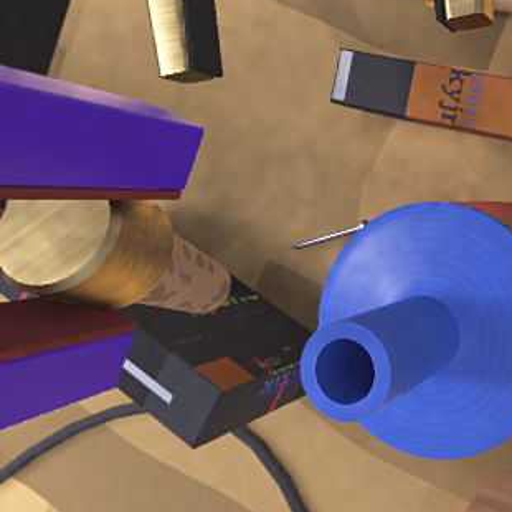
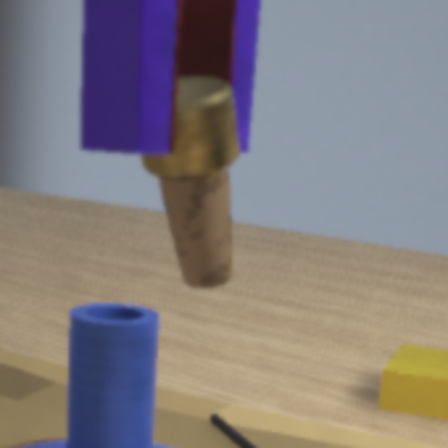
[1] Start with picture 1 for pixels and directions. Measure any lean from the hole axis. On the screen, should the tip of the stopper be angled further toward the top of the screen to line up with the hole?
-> Yes
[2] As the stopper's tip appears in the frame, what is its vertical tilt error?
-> Tip tilted down
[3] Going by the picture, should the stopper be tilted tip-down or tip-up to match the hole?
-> tip-up
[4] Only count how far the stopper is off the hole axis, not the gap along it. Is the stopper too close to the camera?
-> No.
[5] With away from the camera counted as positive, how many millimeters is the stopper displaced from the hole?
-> 14.8 mm
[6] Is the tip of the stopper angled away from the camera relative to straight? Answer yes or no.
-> yes
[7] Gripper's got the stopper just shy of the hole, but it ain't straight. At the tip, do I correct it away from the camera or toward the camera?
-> Toward
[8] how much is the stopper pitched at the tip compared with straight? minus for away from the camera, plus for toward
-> -14.8°
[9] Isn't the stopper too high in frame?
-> Yes
